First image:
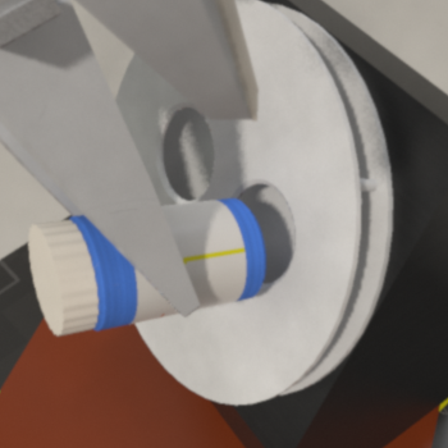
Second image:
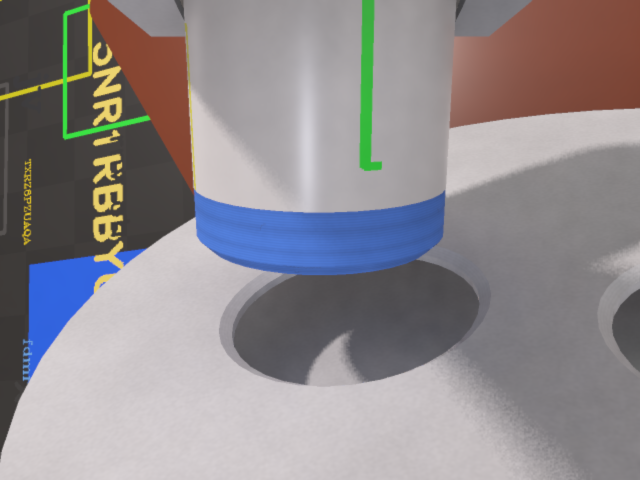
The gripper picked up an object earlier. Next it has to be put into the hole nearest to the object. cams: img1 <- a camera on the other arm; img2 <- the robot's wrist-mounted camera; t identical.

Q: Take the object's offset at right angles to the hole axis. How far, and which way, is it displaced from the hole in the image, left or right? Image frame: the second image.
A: 3.5 mm left

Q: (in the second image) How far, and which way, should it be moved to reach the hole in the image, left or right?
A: 3.5 mm right

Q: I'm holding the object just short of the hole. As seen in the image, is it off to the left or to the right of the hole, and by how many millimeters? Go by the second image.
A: To the left, 3.5 mm

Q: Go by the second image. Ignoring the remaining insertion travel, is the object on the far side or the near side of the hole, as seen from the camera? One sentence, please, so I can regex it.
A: It is on the far side.

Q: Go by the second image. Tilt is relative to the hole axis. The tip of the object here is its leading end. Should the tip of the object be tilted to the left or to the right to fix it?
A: The tip should be tilted to the right.

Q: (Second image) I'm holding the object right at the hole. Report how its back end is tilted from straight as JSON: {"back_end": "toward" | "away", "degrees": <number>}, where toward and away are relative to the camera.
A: {"back_end": "away", "degrees": 8}

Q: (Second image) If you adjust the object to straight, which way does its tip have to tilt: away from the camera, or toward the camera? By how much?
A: Away from the camera, 8 degrees

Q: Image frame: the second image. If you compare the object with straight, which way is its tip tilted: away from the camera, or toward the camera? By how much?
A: Toward the camera, 8 degrees
